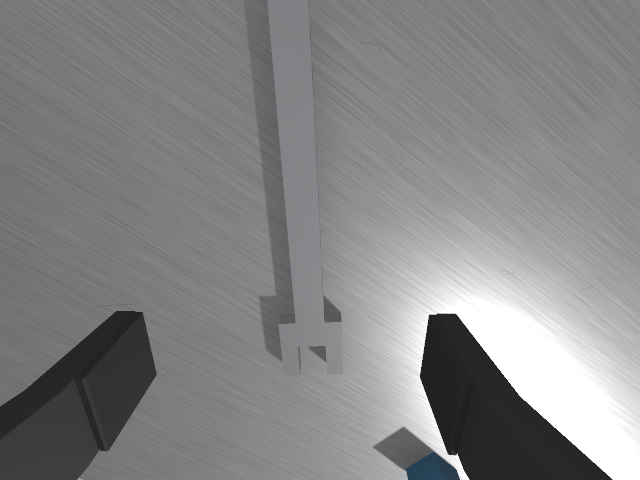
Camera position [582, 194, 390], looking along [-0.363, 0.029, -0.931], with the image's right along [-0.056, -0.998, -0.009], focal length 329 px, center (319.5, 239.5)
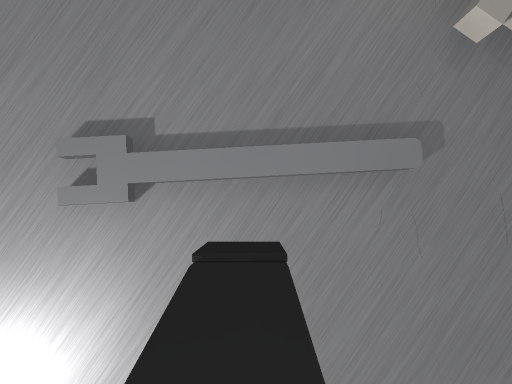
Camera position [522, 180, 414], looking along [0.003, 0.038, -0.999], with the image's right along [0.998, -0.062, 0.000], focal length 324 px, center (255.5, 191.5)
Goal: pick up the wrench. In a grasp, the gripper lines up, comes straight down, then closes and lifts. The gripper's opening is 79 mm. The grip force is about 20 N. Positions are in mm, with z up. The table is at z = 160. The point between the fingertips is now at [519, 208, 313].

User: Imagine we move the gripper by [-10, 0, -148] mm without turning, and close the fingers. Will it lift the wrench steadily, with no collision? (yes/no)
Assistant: yes

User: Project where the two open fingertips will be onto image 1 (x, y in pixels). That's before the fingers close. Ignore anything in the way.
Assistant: [255, 219] and [364, 220]

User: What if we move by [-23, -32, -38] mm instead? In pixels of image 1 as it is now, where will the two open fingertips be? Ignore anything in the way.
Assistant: [282, 324] and [470, 326]

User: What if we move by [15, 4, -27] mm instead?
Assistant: [166, 259] and [391, 261]

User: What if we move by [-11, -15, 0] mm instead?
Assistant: [209, 372] and [472, 375]

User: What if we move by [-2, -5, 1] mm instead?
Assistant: [167, 352] and [441, 354]
